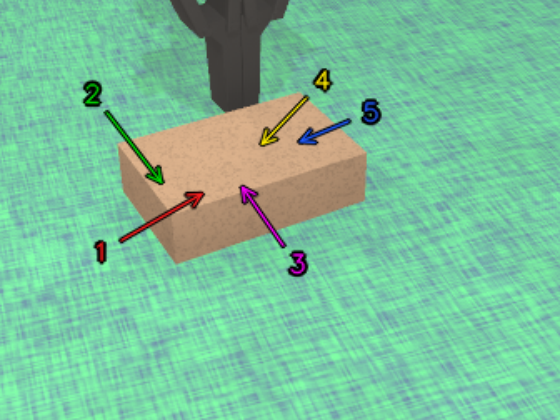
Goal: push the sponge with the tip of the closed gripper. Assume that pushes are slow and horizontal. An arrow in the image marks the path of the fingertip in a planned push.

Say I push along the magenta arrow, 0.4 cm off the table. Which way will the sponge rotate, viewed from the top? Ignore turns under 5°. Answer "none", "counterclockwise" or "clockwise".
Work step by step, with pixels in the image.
The push goes from [283, 245] to [242, 187].
In the image, it goes mostly up.
The center of mass is at [242, 172]. Projected to the push's height, it's at [242, 189].
The push's line passes through the center of mass.
Pushing up, through the center of mass, slides it with almost no turn.
Answer: none
